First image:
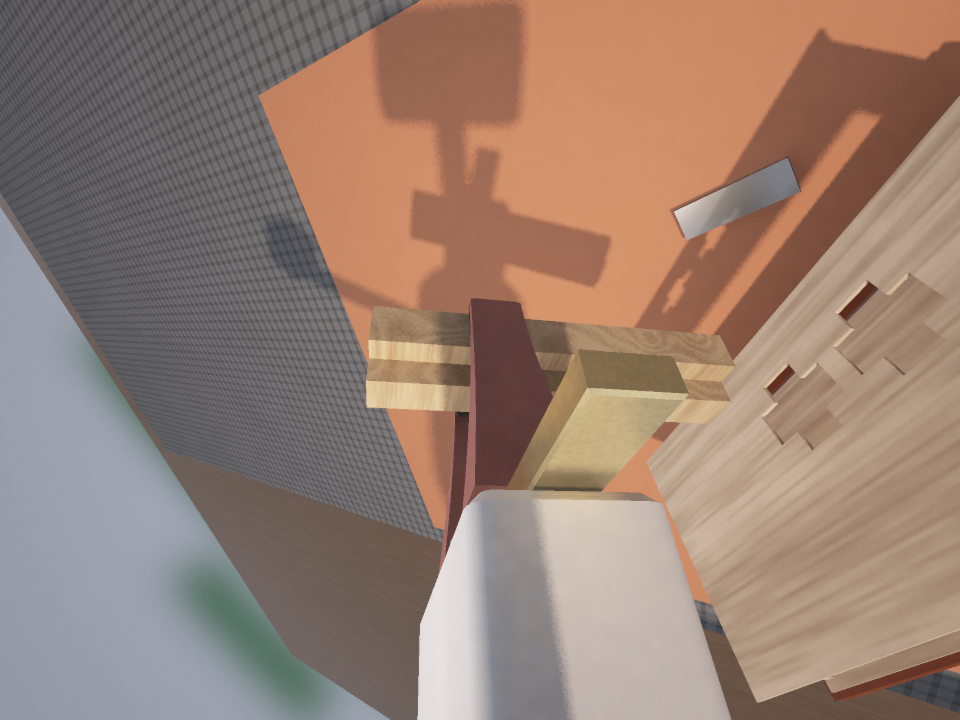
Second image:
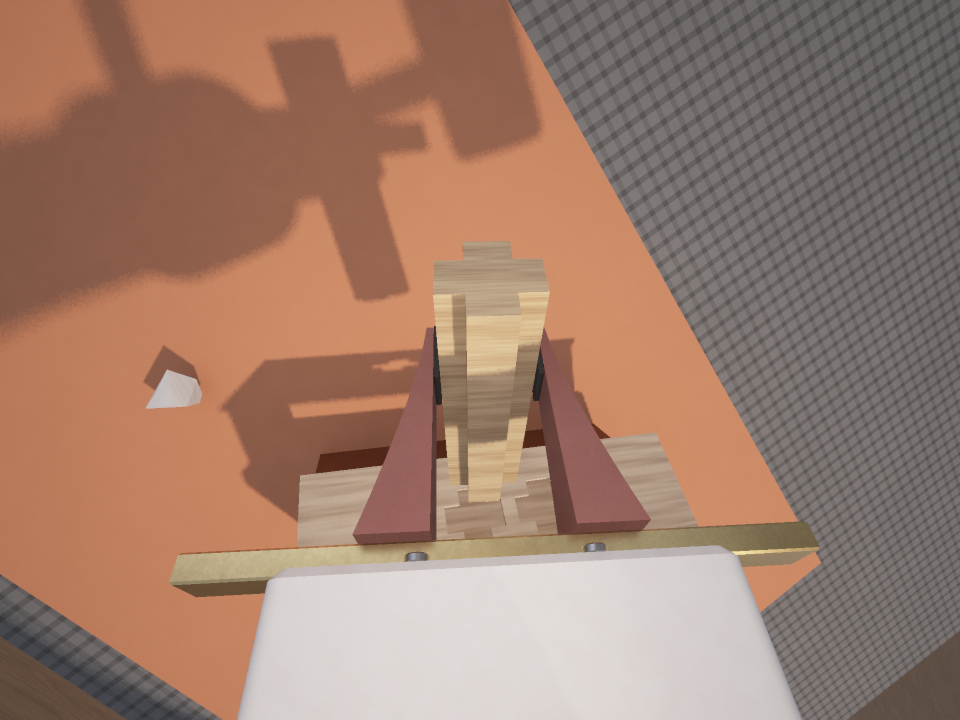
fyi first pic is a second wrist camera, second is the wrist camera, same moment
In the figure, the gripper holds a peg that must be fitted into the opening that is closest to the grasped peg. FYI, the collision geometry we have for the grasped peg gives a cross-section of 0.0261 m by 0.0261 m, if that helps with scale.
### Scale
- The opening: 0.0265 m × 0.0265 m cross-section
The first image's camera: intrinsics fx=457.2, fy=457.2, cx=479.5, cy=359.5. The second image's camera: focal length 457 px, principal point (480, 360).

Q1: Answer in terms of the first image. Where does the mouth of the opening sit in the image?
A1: (798, 404)
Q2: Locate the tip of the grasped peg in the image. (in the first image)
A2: (703, 377)
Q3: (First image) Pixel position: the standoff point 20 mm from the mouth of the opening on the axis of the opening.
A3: (748, 400)
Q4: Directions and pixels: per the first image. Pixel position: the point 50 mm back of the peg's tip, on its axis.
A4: (548, 367)
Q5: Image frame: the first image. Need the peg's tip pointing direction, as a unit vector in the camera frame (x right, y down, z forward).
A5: [0.98, 0.07, 0.17]
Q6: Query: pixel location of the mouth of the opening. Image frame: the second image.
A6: (475, 516)
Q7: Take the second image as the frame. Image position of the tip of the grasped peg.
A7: (482, 470)
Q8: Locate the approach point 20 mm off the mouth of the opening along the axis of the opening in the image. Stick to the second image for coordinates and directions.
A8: (480, 500)
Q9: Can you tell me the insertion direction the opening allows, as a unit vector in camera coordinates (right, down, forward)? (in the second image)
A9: [-0.12, 0.60, 0.79]
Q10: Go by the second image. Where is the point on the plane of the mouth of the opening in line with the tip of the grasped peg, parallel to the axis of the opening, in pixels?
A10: (473, 499)
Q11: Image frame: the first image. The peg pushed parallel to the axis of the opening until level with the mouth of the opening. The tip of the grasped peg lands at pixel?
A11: (785, 386)
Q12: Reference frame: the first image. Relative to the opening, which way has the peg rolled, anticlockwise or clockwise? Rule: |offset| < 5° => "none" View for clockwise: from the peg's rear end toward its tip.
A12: clockwise
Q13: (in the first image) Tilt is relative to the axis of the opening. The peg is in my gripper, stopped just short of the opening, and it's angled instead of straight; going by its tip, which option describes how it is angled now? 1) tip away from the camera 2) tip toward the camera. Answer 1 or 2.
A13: 2
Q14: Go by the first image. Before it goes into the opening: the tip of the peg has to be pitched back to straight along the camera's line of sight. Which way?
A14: Away from the lens
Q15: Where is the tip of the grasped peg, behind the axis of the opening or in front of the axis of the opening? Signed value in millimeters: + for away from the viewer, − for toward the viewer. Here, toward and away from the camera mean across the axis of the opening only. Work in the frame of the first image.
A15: +5.2
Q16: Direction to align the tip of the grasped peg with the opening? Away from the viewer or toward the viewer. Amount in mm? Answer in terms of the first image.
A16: toward, 5.2 mm
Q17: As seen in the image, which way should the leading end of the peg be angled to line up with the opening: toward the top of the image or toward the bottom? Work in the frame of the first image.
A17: bottom
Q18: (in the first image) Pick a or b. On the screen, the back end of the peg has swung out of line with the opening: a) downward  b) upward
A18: a
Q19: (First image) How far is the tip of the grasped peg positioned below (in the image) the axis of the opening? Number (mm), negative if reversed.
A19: -5.5
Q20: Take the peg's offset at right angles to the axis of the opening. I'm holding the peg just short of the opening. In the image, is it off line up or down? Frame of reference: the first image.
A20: up
